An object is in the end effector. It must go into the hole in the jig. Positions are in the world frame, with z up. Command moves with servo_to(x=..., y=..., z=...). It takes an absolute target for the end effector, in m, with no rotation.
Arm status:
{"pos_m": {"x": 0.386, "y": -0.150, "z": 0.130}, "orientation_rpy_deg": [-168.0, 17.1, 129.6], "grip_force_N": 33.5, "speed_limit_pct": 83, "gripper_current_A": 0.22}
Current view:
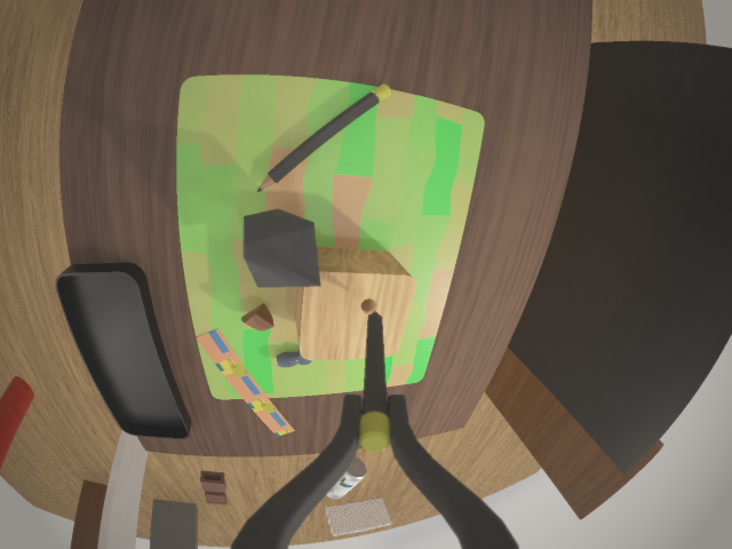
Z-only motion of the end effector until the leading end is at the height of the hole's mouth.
servo_to(x=0.386, y=-0.150, z=0.118)
